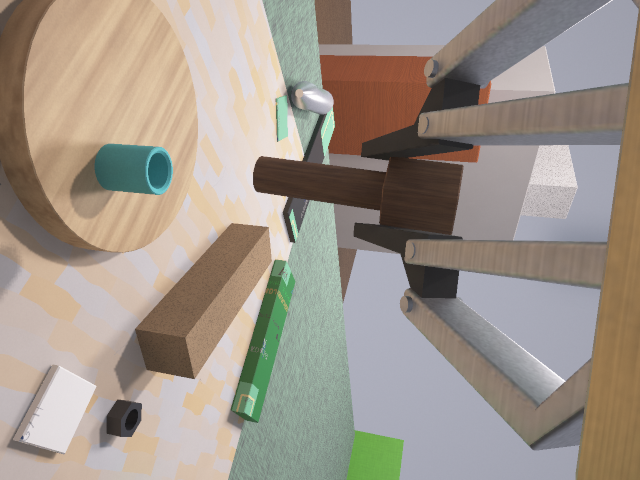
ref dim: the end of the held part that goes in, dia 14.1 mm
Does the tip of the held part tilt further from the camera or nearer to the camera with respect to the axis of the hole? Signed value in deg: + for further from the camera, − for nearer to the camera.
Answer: 1

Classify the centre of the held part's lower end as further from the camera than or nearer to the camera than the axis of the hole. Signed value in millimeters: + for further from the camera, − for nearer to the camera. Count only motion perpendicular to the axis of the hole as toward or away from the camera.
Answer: 5

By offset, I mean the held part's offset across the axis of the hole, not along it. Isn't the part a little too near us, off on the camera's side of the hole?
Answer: No

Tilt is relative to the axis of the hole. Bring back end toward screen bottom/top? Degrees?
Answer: Toward screen top, 3°

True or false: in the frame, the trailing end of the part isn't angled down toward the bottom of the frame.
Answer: False

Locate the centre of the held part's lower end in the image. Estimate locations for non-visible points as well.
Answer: [260, 174]

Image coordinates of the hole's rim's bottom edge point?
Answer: [159, 189]

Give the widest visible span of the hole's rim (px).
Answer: 36 px

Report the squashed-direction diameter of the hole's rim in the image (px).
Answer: 21 px

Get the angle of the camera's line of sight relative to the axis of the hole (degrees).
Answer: 57 degrees

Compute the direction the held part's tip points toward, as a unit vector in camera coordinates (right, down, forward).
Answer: [-0.96, -0.16, 0.24]

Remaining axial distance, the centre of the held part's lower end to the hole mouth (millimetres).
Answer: 40 mm

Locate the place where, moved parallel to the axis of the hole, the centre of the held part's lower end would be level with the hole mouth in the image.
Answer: [167, 167]
